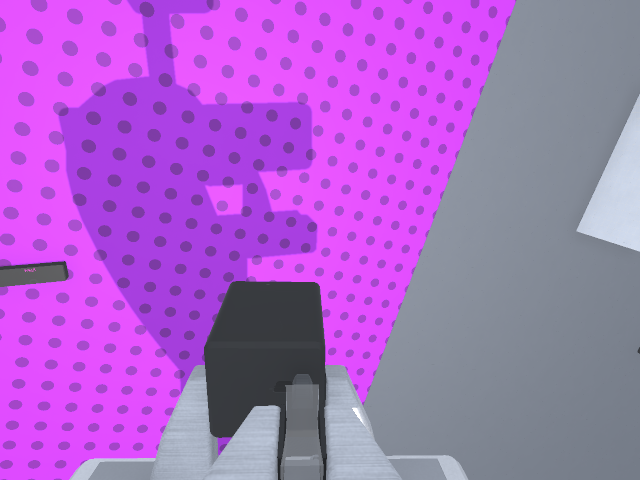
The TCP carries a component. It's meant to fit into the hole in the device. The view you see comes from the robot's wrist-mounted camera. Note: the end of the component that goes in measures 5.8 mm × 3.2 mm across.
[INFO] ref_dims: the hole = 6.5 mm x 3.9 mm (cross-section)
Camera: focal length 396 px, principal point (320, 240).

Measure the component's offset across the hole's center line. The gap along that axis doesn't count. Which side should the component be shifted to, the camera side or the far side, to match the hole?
The far side, 3.9 mm.
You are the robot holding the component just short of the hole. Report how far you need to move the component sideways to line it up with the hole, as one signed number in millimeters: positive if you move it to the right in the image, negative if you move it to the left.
-5.1 mm
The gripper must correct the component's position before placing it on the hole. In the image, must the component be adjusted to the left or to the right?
To the left
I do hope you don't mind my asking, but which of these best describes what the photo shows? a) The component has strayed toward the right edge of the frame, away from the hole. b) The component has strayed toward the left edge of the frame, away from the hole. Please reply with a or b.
a
